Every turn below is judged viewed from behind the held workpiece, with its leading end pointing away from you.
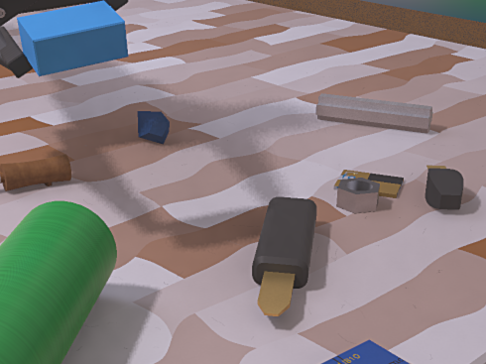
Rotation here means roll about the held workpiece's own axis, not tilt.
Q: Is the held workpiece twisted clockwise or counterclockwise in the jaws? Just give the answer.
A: Counterclockwise
